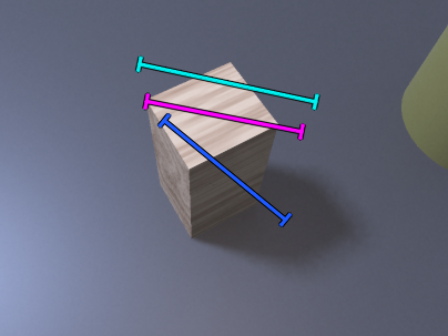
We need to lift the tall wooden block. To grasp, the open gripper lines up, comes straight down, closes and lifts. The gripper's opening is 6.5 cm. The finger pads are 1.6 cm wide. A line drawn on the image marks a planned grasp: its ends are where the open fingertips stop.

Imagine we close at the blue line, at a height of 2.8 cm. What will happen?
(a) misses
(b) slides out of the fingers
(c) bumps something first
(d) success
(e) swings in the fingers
d
